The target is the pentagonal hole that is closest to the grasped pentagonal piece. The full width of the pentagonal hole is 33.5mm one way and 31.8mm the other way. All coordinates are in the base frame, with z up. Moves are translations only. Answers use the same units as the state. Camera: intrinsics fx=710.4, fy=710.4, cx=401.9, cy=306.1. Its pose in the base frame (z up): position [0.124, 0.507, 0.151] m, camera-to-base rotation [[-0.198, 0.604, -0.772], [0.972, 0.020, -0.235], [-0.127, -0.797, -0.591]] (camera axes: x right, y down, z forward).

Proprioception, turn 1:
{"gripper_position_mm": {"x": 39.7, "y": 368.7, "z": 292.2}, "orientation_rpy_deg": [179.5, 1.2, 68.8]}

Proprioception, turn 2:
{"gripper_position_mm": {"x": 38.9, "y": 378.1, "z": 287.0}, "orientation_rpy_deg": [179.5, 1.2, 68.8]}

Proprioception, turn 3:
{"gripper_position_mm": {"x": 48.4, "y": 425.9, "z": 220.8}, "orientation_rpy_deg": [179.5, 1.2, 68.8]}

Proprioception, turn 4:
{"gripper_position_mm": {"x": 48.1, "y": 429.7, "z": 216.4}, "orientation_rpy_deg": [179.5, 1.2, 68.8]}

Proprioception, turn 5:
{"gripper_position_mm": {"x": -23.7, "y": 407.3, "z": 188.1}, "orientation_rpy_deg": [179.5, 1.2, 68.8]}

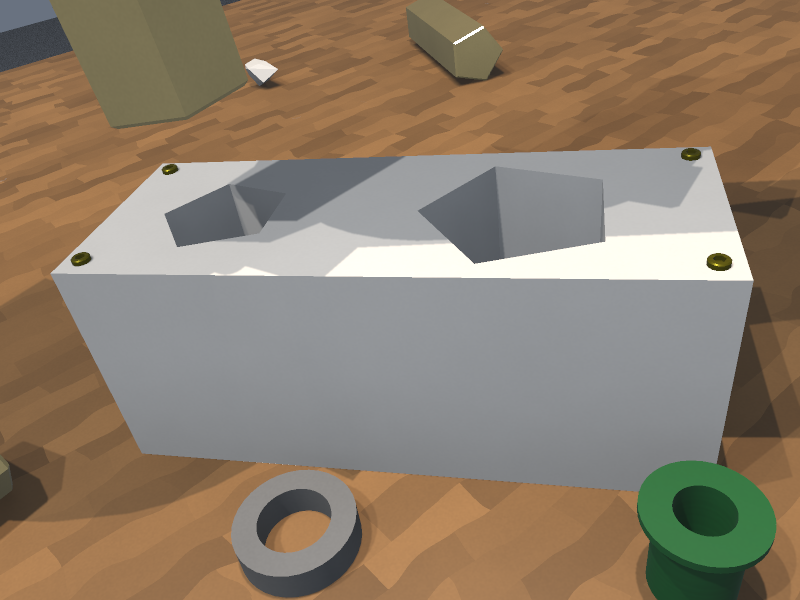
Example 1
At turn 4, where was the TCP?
{"x": 48.1, "y": 429.7, "z": 216.4}

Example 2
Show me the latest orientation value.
[179.5, 1.2, 68.8]

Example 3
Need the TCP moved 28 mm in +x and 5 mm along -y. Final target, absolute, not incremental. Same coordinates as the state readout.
{"x": 4.3, "y": 402.3, "z": 188.1}

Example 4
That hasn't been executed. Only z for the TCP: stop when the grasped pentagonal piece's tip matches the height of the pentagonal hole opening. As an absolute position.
{"x": -23.7, "y": 407.3, "z": 155.6}
